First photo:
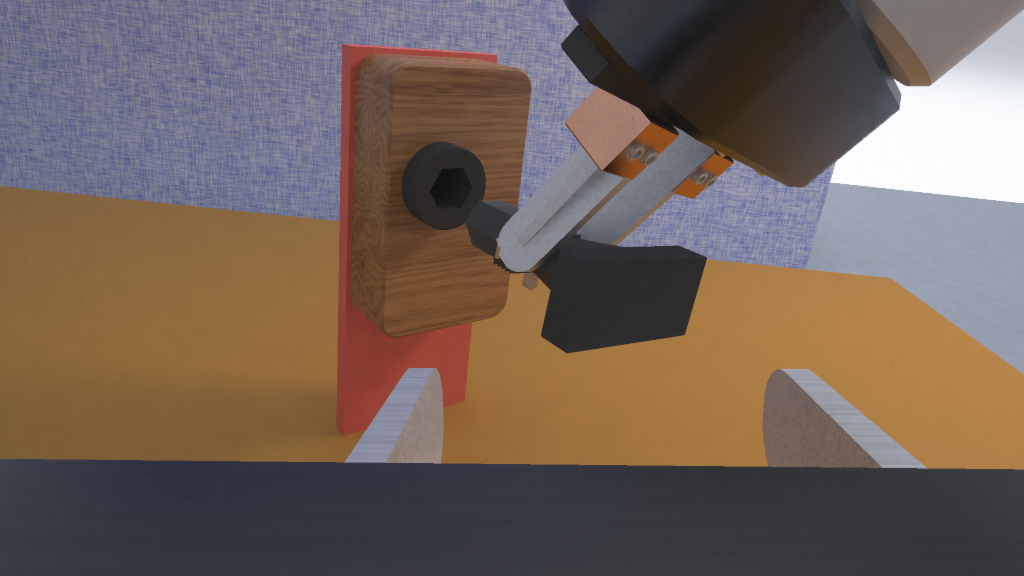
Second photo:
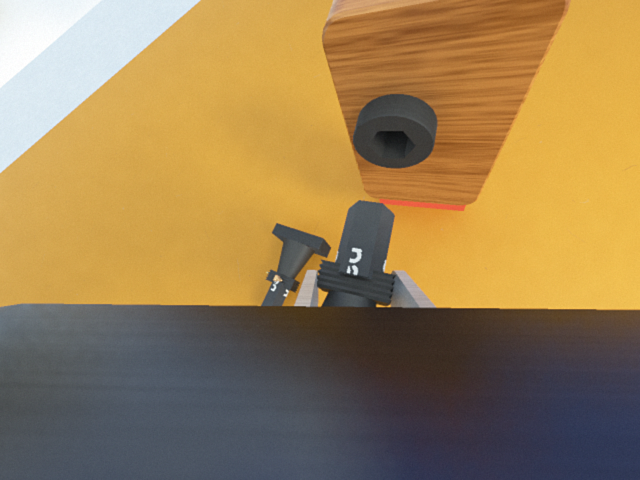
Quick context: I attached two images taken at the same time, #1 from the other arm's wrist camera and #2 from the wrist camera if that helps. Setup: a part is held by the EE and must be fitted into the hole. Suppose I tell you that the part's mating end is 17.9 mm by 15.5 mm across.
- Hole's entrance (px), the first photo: [451, 189]
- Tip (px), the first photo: [485, 222]
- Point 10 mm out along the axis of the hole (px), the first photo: [466, 196]
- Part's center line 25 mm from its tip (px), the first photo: [531, 245]
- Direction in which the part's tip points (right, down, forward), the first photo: [-0.60, -0.36, 0.72]
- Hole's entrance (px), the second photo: [391, 145]
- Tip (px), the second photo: [371, 210]
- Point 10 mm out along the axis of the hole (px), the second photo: [386, 167]
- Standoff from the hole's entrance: 27 mm
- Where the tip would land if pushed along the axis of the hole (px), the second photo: [384, 152]
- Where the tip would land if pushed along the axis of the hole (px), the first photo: [443, 200]

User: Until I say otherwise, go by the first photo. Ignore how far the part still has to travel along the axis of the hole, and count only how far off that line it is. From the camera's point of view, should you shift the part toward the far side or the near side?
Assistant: The far side

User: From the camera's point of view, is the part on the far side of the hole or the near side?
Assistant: The near side

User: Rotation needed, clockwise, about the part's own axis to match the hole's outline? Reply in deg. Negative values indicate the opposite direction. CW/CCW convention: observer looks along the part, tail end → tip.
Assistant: -6

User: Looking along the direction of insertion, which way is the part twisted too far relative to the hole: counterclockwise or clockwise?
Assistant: clockwise

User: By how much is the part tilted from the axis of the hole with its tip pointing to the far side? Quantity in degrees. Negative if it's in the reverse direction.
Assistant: 0

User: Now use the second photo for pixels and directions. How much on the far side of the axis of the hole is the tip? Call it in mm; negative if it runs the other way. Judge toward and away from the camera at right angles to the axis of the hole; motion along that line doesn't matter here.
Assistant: 5

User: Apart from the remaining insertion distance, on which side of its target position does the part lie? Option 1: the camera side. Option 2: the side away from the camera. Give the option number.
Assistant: 2
